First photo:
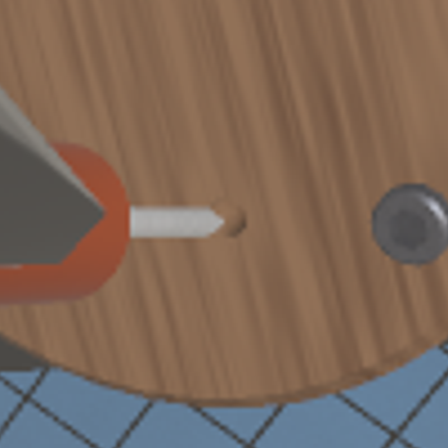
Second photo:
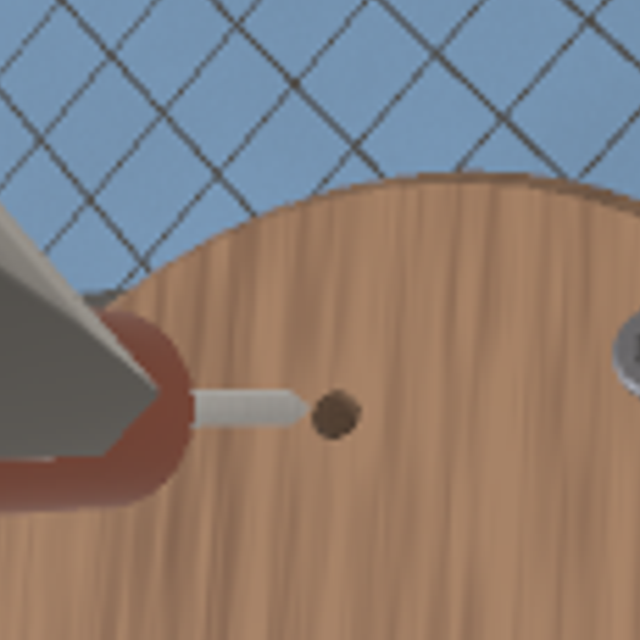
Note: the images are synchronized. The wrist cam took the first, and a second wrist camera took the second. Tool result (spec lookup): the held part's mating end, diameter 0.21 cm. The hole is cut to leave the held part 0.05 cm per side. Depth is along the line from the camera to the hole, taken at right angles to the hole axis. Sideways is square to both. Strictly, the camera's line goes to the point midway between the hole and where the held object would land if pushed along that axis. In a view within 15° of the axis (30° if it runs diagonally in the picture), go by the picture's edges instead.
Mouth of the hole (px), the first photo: [227, 217]
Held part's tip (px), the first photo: [222, 222]
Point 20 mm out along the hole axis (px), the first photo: [114, 317]
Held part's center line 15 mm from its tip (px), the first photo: [131, 222]
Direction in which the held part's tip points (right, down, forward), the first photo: [0.54, 0.00, 0.84]
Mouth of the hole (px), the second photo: [336, 414]
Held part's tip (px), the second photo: [307, 408]
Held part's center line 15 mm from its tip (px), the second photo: [195, 408]
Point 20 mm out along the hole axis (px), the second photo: [197, 288]
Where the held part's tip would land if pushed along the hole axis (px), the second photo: [323, 422]
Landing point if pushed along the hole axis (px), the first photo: [235, 210]
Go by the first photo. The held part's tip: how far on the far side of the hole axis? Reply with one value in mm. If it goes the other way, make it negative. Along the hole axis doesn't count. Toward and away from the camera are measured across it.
-1
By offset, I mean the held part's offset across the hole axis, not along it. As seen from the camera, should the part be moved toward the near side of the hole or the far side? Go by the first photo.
far
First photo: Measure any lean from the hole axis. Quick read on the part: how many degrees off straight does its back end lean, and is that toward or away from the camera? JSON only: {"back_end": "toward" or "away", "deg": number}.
{"back_end": "toward", "deg": 13}
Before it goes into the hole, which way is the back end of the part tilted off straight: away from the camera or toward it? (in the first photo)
The back end is tilted 13° toward the camera.
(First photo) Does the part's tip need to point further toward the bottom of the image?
No
